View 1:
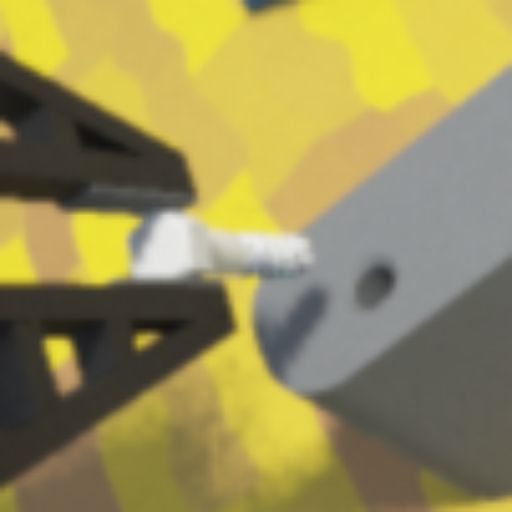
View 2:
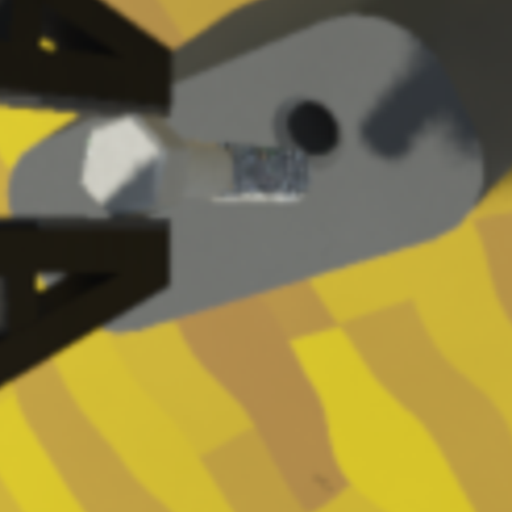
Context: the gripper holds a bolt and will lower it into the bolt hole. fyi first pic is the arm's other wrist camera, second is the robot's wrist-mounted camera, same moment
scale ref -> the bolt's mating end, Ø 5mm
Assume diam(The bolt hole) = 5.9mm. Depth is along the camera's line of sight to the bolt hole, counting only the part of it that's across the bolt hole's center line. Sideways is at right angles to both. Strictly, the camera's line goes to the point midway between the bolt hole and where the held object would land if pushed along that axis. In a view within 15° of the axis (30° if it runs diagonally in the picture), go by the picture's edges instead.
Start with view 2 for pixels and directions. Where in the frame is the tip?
(289, 174)
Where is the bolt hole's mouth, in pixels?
(308, 132)
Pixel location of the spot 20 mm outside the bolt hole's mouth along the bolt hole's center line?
(209, 216)
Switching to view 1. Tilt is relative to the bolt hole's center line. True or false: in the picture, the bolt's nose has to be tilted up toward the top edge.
False
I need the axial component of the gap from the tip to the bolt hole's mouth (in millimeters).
10.6 mm
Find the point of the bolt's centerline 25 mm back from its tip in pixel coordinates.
(167, 251)
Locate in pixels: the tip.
(294, 257)
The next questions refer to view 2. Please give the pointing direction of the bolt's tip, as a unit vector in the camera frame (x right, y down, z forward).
[0.55, 0.02, 0.83]
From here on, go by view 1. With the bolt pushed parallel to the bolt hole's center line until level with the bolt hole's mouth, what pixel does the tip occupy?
(346, 293)
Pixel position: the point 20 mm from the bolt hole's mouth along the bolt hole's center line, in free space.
(267, 211)
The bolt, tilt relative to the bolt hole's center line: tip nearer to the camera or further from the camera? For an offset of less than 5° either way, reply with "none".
Further
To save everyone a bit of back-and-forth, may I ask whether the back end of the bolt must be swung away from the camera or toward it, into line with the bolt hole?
Away
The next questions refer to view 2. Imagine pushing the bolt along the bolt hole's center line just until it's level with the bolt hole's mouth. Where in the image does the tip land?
(338, 132)
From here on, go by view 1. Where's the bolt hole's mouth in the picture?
(369, 283)
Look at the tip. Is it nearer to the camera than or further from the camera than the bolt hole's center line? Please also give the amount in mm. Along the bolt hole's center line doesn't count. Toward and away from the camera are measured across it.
Further, 2.2 mm
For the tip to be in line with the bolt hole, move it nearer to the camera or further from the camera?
Nearer
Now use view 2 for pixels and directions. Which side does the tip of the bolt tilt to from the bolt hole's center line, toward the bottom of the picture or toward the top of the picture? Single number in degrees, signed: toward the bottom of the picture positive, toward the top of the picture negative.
21
